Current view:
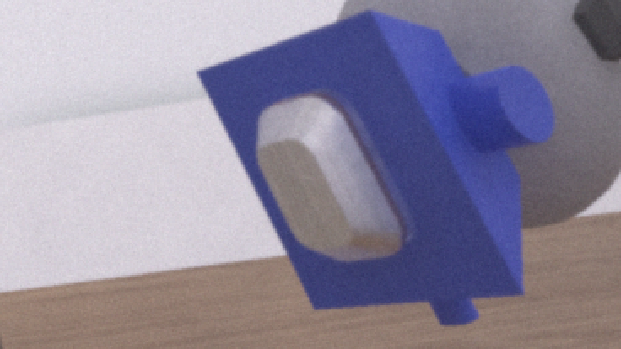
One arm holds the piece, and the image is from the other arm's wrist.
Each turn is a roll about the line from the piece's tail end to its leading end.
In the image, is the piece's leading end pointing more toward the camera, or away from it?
Toward
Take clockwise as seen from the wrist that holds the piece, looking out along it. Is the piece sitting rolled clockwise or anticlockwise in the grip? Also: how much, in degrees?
Anticlockwise, 4 deg
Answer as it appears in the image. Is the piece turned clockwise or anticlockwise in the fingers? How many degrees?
Clockwise, 4 deg
